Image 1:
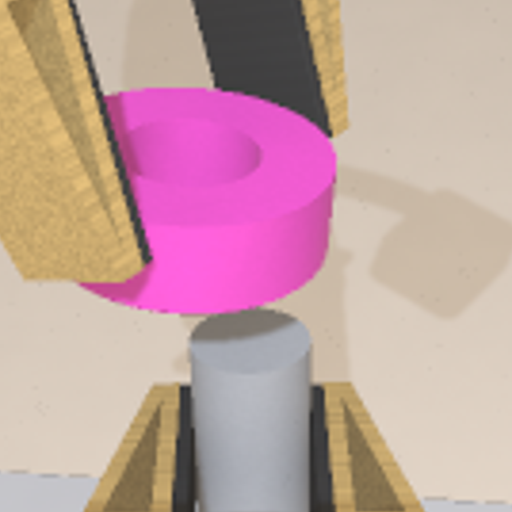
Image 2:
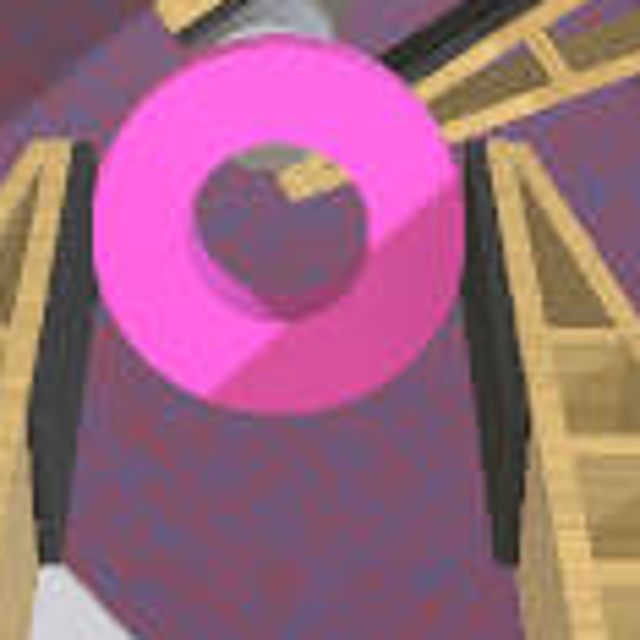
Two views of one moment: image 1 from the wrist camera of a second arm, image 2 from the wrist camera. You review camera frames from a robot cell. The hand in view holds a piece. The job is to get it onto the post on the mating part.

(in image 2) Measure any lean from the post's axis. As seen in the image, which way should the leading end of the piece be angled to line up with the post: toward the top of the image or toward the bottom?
top
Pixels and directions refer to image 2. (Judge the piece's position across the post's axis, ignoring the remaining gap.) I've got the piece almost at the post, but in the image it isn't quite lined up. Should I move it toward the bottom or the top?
top
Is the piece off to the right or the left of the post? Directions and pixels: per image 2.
It's off to the right.
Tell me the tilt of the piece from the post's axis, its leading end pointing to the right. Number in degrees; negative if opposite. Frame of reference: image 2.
1
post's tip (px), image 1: (249, 339)
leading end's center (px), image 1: (186, 237)
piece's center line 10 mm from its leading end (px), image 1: (189, 153)
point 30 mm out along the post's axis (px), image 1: (243, 83)
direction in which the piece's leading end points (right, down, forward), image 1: [-0.06, 0.77, 0.63]
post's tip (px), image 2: (267, 98)
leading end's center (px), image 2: (281, 209)
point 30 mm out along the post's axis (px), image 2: (264, 186)
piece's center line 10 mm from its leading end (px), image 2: (278, 233)
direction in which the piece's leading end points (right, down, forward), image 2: [0.02, -0.20, 0.98]
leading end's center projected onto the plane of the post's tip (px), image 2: (281, 175)
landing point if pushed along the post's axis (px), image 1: (190, 326)
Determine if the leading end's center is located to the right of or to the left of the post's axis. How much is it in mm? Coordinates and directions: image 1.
6.6 mm left
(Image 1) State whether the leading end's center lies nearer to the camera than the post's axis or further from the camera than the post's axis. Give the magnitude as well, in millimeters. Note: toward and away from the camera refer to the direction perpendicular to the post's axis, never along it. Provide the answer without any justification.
3.3 mm further
